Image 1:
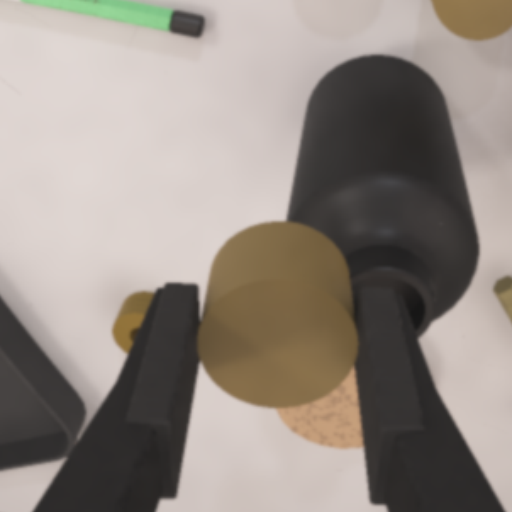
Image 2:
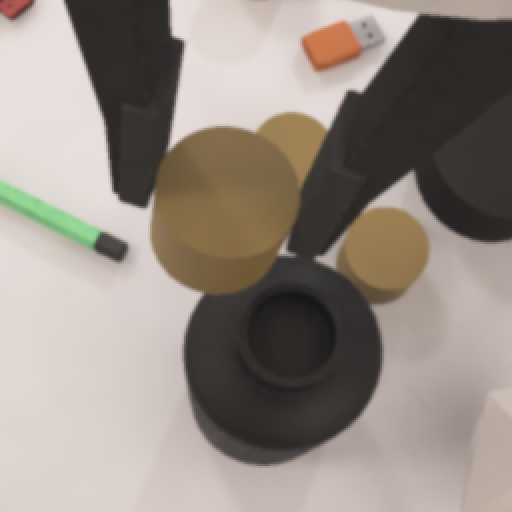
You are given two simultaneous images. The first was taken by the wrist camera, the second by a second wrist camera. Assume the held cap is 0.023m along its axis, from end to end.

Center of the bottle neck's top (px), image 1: (381, 312)
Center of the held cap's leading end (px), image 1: (279, 283)
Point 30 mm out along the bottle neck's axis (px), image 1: (381, 406)
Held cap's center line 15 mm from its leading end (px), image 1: (278, 324)
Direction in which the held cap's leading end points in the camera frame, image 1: [0.02, -0.35, 0.93]
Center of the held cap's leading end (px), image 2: (215, 232)
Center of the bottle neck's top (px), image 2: (291, 334)
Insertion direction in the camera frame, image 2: [0.05, 0.42, 0.91]
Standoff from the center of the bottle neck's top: 11.6 mm
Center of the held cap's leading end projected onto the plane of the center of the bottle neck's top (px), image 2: (214, 247)
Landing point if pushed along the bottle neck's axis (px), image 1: (284, 251)
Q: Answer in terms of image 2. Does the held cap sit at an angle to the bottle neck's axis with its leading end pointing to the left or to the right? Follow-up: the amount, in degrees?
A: Left, 7°
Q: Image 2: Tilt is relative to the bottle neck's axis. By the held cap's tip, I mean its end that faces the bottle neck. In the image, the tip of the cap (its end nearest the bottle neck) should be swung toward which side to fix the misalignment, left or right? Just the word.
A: right
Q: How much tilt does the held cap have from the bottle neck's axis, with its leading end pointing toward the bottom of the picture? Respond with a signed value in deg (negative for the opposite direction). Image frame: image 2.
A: 4
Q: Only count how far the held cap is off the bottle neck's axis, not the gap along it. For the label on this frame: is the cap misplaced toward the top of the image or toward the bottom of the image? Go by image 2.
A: Top
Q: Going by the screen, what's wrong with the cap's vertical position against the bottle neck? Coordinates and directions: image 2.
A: It's high
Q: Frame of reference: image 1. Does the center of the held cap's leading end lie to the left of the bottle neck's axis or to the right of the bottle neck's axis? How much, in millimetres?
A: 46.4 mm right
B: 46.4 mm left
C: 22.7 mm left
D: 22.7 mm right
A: C
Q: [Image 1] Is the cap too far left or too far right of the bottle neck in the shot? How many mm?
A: Left, 22.7 mm
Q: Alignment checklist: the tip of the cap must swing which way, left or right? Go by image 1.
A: right
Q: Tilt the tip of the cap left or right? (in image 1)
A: Right
